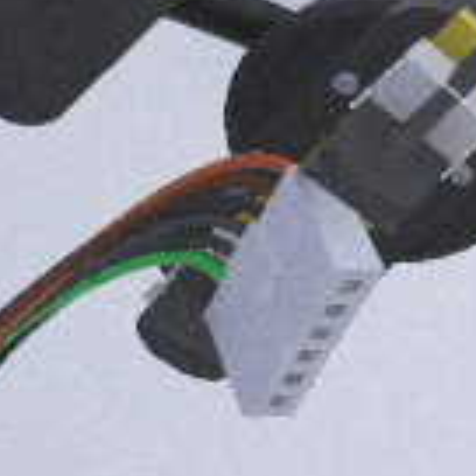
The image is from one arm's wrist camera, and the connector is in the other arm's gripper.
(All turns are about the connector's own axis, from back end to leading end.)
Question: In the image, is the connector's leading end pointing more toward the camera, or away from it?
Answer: toward
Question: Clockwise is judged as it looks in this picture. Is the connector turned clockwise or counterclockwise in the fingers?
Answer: counterclockwise
